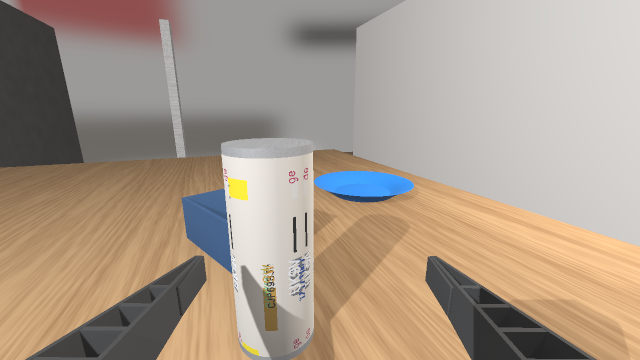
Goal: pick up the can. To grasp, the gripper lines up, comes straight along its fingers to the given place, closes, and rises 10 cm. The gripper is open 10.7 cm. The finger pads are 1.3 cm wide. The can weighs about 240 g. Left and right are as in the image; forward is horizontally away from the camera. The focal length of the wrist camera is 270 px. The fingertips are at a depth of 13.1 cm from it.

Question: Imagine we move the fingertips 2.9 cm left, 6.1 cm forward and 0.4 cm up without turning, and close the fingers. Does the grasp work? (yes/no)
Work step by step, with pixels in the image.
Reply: Open fingertips: (199, 213) and (352, 214)
Their height above the table: 8.2 cm
Way in: clear.
The fingers overlap it by 4.4 cm from their tips.
Width at the pads: 5.2 cm
Once gripped, the pads press on it head-on.
Weight: about 240 g
Center of mass: (273, 245)
The pads can hold that.
Answer: yes

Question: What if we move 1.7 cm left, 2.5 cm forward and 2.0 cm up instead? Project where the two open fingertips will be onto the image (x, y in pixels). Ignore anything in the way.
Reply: (189, 210) and (382, 210)

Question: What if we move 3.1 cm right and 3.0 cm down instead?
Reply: (271, 320) and (480, 320)

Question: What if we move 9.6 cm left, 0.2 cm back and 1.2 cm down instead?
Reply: (10, 293) and (229, 293)

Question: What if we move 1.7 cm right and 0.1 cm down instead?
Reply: (241, 269) and (461, 270)

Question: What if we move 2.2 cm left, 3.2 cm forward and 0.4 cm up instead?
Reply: (190, 232) and (369, 232)

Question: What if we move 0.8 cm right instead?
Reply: (221, 267) and (442, 268)

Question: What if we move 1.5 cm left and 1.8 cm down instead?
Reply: (180, 300) and (393, 300)

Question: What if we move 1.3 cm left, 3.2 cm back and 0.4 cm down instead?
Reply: (138, 324) and (423, 325)
